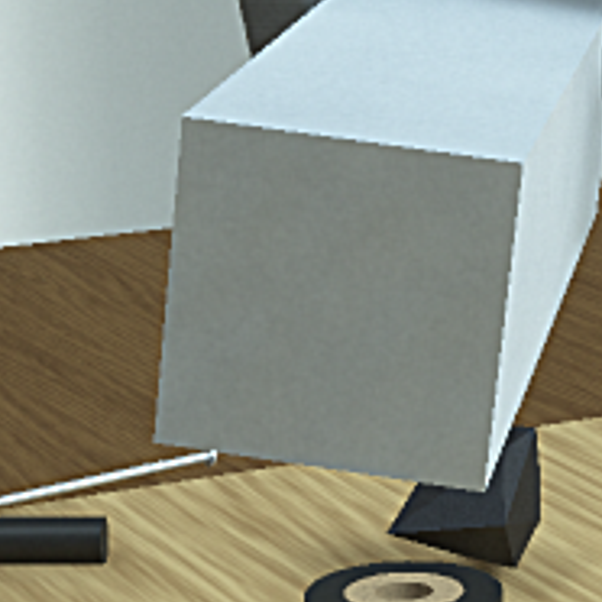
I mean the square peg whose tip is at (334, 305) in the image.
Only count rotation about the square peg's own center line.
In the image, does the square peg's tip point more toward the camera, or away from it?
toward

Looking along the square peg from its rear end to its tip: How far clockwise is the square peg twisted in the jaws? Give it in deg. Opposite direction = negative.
-8
